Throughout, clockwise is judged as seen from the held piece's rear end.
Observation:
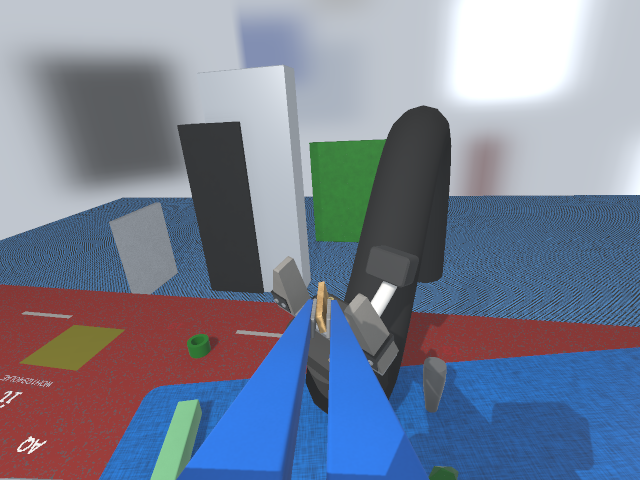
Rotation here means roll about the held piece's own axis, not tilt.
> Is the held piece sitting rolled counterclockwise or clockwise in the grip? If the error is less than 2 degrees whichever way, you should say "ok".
counterclockwise

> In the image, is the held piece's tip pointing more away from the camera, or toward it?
away
